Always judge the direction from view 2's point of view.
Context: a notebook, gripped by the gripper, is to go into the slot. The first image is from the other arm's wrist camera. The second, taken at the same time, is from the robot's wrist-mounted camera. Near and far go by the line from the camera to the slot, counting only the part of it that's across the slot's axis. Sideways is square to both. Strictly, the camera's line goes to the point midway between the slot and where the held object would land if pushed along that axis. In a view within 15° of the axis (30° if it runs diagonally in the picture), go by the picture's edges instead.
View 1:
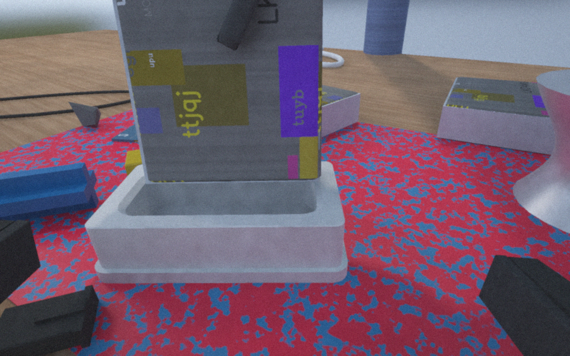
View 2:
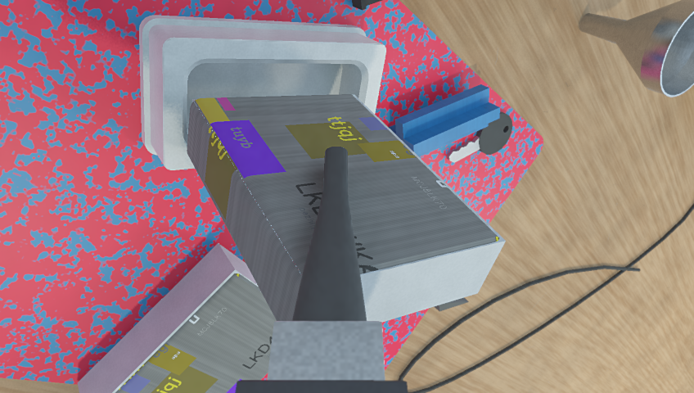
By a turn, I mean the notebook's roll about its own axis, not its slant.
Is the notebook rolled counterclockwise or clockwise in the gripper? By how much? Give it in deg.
clockwise, 16°
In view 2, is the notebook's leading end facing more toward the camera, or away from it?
away
